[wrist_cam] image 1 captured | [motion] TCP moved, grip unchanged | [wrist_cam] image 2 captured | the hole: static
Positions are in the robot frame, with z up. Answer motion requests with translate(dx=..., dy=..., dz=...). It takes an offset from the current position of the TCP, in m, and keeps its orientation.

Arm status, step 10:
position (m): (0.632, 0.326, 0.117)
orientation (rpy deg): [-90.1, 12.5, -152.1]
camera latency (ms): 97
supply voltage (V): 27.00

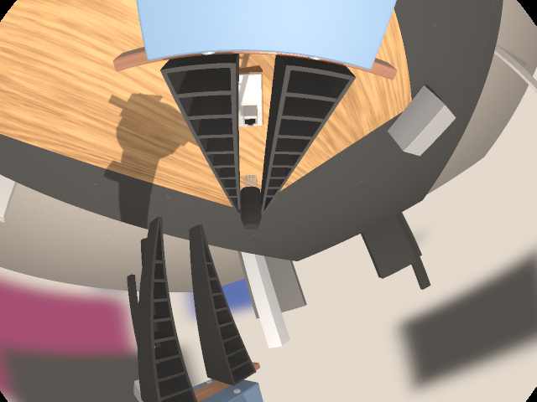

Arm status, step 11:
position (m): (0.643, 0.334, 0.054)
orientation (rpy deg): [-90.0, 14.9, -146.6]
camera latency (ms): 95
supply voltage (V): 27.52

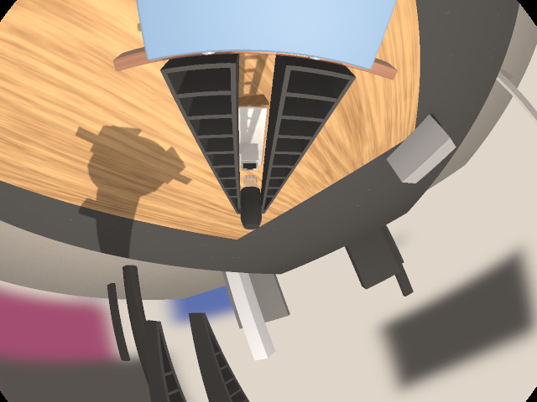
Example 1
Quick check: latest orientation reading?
[-90.0, 14.9, -146.6]
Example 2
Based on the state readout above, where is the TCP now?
(0.643, 0.334, 0.054)
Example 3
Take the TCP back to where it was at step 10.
translate(dx=-0.011, dy=-0.008, dz=0.063)
